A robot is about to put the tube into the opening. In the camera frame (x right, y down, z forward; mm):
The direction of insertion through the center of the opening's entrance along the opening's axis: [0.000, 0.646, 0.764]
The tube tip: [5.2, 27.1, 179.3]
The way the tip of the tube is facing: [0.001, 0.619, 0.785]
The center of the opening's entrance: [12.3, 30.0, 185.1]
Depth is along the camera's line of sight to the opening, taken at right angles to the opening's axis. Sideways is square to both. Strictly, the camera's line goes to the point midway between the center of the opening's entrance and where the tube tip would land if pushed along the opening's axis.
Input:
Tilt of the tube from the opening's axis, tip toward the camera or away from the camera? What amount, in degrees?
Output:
Away, 2°
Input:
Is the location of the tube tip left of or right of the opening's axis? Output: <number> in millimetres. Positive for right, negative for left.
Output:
-6.9
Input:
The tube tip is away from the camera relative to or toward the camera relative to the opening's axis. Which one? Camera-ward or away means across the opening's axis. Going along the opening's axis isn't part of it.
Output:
Toward
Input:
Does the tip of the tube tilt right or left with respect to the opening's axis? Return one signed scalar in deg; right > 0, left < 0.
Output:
0
